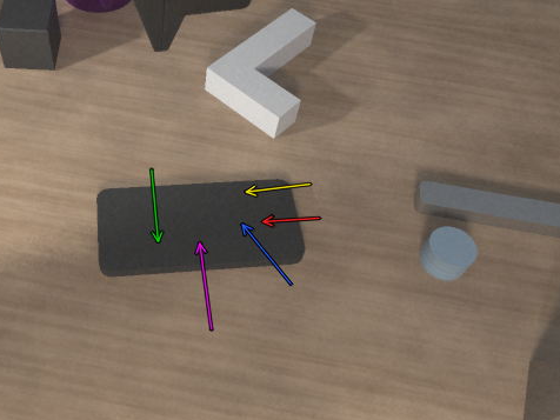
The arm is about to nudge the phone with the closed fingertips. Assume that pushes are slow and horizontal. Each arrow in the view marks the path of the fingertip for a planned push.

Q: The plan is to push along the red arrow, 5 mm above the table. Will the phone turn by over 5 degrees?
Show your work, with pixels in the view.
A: The push goes from [319, 218] to [263, 221].
In the view, it goes mostly left.
The center of mass is at [198, 225].
The push's line passes through the center of mass.
Pushing left, through the center of mass, slides it with almost no turn.
Answer: No
